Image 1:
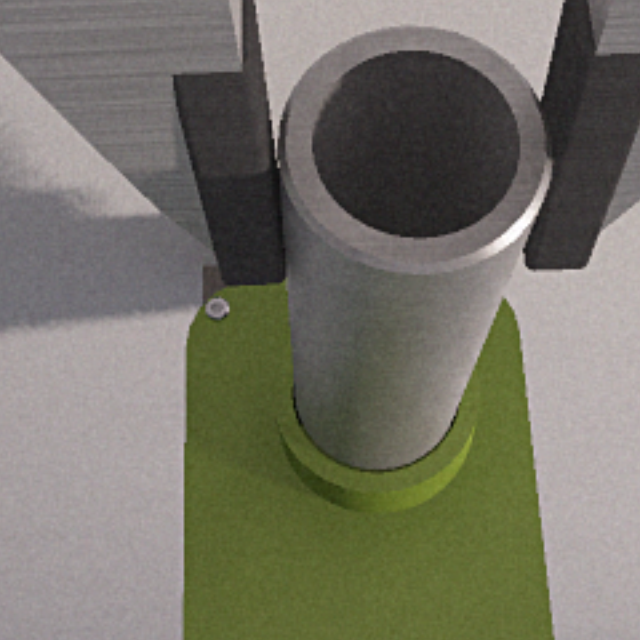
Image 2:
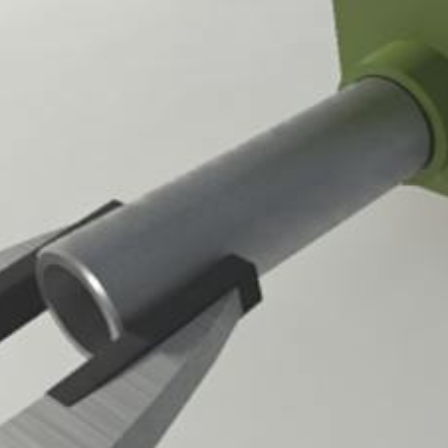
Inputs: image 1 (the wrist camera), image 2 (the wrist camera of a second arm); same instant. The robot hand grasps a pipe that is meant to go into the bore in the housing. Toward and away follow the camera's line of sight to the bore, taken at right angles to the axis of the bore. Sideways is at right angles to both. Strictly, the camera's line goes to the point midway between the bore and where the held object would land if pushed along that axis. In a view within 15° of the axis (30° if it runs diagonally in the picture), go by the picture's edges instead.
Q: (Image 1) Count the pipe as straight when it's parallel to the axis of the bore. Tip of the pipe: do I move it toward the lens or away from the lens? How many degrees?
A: Toward the lens, 4°

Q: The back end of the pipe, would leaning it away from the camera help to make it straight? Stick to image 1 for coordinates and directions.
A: Yes

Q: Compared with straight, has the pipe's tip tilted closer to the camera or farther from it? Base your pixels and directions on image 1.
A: Farther from the camera.

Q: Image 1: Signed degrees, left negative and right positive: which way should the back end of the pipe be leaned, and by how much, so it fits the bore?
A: -2°
